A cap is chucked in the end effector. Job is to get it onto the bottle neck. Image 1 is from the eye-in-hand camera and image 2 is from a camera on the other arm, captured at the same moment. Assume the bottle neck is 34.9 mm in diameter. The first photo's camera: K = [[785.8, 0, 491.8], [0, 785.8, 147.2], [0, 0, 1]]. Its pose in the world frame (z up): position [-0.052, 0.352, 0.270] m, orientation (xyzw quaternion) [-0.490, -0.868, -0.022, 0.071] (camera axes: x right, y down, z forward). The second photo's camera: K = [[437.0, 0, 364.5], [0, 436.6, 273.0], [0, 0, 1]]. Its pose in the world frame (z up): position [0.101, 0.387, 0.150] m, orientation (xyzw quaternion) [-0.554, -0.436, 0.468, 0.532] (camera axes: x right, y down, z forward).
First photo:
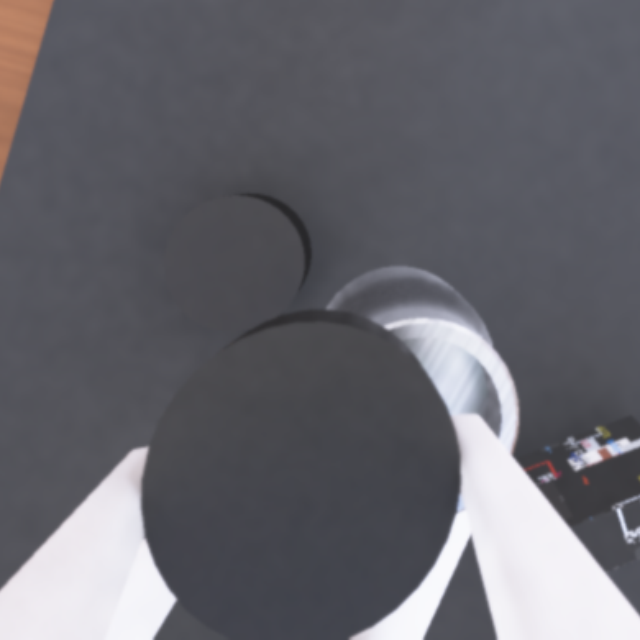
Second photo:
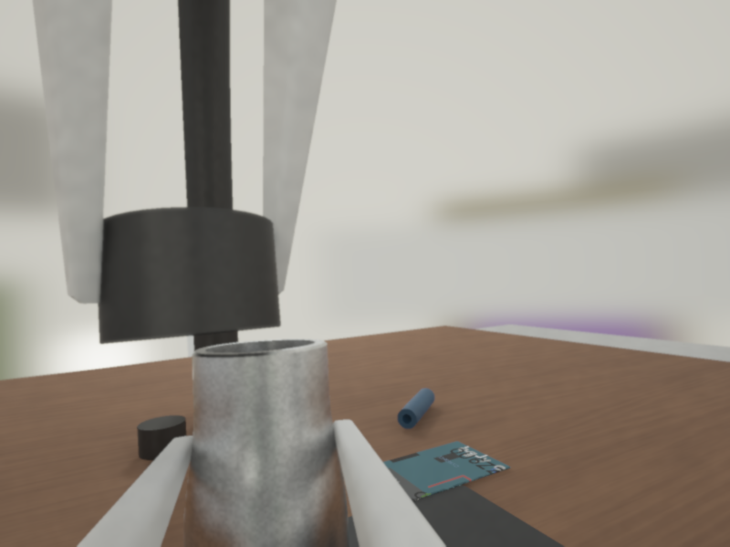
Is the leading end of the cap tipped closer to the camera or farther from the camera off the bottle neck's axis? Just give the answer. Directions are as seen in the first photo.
Farther
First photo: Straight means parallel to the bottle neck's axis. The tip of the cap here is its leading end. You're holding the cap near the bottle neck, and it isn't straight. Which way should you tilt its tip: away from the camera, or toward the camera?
toward
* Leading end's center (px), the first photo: (315, 436)
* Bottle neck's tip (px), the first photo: (420, 422)
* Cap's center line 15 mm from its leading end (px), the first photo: (311, 459)
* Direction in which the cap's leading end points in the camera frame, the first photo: [-0.18, 0.14, 0.98]
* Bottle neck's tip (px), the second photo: (261, 345)
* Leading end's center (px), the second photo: (196, 335)
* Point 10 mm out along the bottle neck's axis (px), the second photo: (260, 308)
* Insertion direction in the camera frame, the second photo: [0.05, 1.00, -0.05]
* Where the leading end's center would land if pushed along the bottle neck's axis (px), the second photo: (197, 353)
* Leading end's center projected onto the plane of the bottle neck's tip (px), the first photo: (316, 428)
